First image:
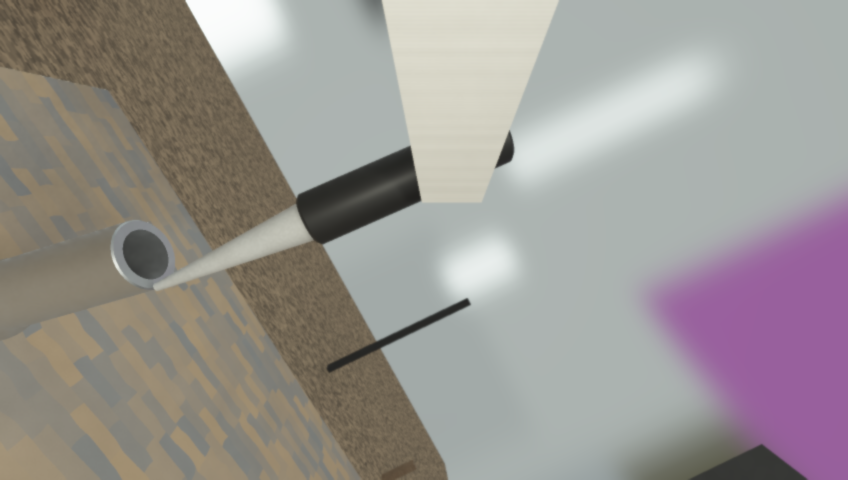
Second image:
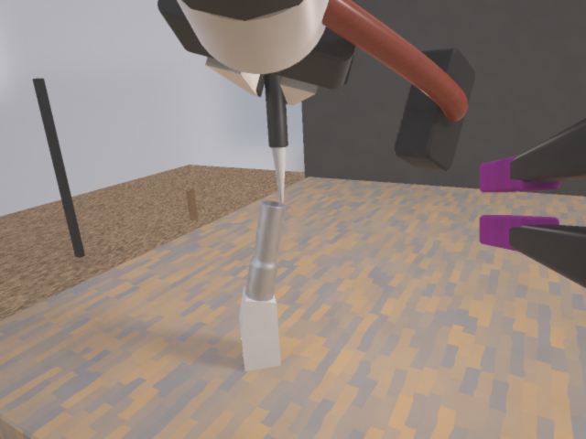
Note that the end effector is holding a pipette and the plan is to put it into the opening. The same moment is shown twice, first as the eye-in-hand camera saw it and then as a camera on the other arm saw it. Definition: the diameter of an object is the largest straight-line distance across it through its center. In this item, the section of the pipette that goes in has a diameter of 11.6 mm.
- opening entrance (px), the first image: (147, 254)
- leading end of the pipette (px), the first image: (156, 287)
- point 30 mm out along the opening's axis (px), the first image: (242, 225)
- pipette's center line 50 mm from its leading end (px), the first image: (320, 215)
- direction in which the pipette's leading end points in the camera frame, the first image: [-0.91, 0.41, -0.03]
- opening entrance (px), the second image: (273, 203)
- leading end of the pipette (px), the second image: (282, 202)
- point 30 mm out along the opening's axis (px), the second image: (278, 167)
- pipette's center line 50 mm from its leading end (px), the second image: (278, 142)
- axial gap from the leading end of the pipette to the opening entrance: 0.4 mm
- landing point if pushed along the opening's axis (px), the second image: (281, 203)
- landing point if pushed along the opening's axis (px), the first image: (155, 287)
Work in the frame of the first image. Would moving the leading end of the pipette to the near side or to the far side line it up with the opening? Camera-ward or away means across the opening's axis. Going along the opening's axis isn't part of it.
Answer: far side
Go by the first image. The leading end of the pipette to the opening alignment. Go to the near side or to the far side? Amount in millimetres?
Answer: far side, 1.5 mm
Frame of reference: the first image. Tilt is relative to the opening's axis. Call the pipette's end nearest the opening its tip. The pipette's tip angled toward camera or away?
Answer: toward
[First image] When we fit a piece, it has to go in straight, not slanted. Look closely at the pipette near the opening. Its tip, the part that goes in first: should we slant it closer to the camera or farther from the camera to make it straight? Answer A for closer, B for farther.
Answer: B
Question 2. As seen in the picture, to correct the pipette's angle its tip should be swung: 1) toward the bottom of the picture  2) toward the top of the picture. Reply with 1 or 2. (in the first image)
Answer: 2
